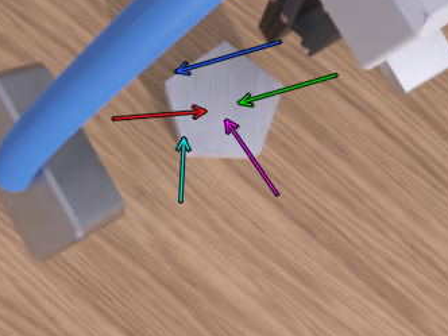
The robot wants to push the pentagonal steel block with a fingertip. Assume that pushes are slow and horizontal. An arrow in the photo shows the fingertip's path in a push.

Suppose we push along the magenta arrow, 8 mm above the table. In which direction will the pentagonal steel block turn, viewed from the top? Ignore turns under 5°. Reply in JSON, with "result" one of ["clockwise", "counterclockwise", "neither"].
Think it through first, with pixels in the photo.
The push goes from (277, 194) to (226, 120).
In the photo, it goes mostly up.
The center of mass is at (220, 107).
The push's line passes through the center of mass.
Pushing up, through the center of mass, slides it with almost no turn.
Answer: {"result": "neither"}
